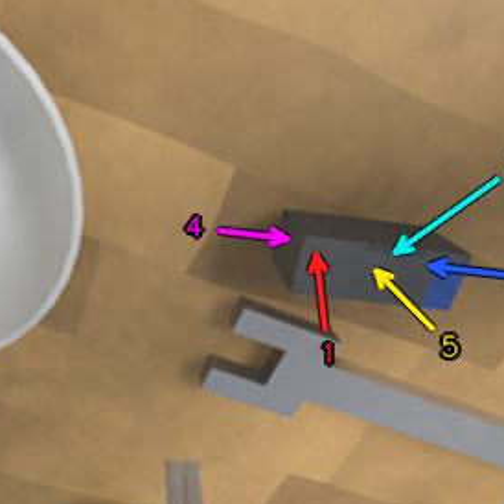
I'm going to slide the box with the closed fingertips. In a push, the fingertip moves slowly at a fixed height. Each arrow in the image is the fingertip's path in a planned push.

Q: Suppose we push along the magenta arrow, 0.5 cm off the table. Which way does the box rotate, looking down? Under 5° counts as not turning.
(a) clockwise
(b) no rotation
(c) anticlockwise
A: b
